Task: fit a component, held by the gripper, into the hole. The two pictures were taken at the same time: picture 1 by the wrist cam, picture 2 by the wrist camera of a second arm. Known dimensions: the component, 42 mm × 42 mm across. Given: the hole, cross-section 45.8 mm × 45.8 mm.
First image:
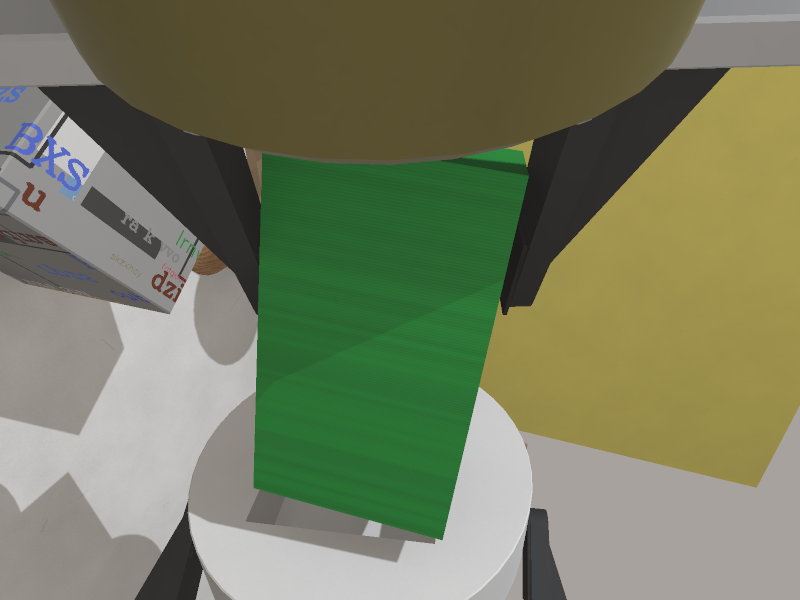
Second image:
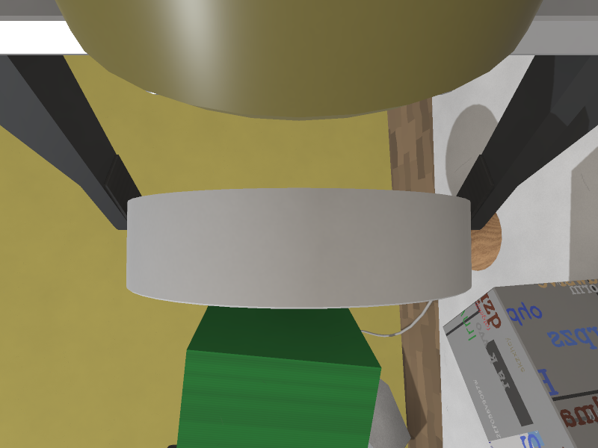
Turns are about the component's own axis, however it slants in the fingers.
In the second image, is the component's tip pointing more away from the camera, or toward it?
Toward

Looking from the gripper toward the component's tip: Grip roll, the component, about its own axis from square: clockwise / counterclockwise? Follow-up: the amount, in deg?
13° clockwise

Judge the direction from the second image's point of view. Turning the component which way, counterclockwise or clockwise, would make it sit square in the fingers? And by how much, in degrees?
13° clockwise

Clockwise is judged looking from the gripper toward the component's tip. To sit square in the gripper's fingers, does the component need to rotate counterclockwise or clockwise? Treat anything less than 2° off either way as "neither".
Counterclockwise
